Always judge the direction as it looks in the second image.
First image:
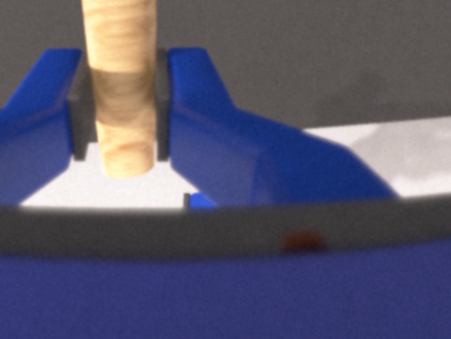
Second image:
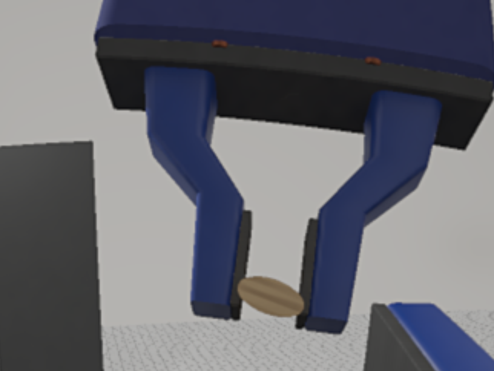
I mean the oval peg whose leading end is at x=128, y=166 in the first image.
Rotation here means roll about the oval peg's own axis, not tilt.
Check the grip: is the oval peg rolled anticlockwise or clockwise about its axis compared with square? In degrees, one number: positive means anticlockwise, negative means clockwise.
-13
